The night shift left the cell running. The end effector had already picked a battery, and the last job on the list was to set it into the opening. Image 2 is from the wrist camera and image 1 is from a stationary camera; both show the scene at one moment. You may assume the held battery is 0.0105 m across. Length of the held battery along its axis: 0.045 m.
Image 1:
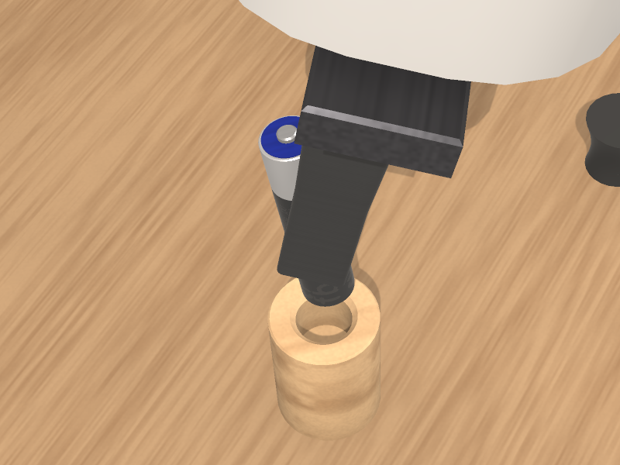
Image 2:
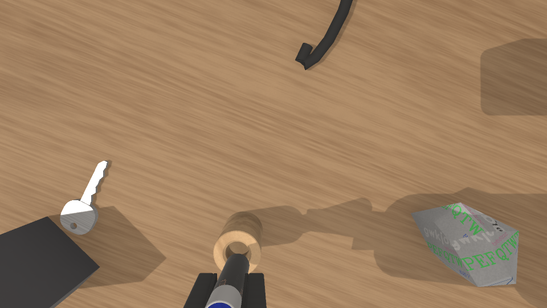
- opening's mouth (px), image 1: (323, 315)
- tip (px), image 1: (328, 285)
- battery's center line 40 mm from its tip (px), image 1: (292, 151)
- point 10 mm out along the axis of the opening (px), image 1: (321, 287)
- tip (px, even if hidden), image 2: (237, 265)
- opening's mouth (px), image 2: (236, 254)
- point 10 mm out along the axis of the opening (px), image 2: (234, 264)
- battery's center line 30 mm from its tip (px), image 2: (227, 296)
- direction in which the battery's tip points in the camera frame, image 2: [0.00, 0.04, 1.00]
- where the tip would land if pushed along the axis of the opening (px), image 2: (239, 256)
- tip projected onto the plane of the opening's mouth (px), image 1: (329, 310)
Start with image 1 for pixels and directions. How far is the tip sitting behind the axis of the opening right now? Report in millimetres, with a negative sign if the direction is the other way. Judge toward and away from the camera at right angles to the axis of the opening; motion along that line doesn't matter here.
1.1
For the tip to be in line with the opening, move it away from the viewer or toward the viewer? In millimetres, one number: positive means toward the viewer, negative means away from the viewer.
1.1
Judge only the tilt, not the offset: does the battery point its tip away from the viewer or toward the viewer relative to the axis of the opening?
toward
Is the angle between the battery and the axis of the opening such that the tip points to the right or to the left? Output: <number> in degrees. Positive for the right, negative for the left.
7.1
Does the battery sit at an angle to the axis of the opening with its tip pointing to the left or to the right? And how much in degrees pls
right, 7.1°
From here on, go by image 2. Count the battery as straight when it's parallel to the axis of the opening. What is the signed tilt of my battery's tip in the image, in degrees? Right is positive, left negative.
1.8°
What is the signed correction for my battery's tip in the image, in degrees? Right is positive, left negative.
-1.8°
